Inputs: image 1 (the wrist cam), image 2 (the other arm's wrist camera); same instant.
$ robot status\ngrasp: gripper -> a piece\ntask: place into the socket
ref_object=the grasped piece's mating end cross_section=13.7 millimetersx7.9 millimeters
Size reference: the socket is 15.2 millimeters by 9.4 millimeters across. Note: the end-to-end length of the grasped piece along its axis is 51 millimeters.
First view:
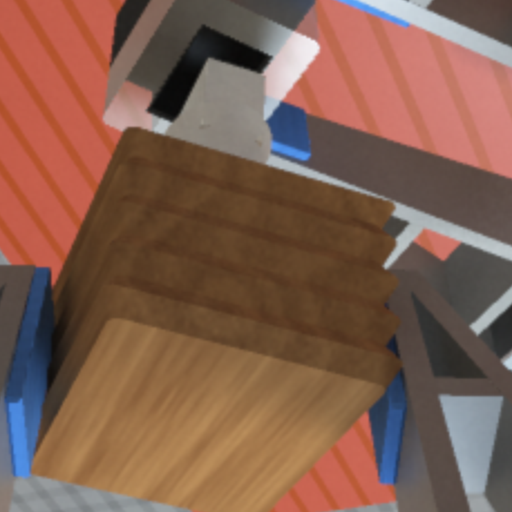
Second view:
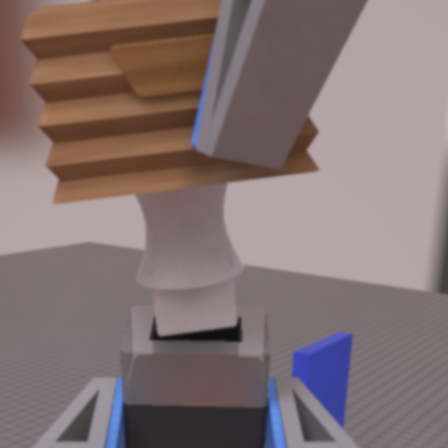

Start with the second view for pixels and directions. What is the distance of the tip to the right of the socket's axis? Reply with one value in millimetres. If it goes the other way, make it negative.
-0.2
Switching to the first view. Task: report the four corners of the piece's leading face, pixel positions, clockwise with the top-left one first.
[208, 57], [263, 74], [226, 139], [175, 124]
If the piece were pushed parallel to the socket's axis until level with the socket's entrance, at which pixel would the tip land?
[218, 90]
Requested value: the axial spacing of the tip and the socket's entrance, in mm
2.0
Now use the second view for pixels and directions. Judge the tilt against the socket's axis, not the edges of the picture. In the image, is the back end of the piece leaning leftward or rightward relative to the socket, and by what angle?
Leftward, 6°
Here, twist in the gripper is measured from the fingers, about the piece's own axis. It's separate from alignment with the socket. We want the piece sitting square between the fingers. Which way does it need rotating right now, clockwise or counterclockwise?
It needs rotating counterclockwise, by 20°.
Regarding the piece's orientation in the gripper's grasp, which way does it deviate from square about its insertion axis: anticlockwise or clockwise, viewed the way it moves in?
Clockwise
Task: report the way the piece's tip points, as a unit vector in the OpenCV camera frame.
[0.10, 0.86, 0.51]
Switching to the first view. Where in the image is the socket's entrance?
[207, 84]
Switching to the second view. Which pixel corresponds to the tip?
[195, 321]
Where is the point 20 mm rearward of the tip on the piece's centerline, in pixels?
[183, 210]
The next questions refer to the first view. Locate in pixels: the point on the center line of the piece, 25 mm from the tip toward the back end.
[206, 247]
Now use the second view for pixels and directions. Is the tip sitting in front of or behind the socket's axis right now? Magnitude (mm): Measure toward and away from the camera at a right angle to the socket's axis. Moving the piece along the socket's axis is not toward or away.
1.7 mm in front
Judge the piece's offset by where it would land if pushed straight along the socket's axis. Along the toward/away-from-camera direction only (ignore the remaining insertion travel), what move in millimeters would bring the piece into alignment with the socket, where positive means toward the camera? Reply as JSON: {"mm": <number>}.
{"mm": -1.7}
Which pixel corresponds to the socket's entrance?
[196, 328]
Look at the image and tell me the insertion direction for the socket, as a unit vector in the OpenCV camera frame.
[0.00, 0.87, 0.50]
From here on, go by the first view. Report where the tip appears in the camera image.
[218, 100]
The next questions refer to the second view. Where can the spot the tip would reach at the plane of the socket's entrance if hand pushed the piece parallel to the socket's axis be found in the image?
[195, 332]
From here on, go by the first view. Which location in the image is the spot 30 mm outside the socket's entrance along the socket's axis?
[201, 246]
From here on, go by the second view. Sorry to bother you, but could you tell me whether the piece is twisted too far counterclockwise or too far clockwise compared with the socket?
Counterclockwise
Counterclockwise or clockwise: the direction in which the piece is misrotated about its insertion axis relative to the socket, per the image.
counterclockwise
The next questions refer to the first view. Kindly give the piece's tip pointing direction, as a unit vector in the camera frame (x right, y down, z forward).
[0.08, -0.80, 0.59]
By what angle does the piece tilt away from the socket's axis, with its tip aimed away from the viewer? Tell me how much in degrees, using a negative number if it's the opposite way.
-5
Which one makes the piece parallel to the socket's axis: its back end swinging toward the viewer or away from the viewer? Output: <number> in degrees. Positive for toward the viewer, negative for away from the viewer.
5
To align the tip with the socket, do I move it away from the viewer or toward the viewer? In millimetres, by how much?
0.9 mm toward
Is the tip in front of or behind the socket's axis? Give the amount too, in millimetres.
0.9 mm behind
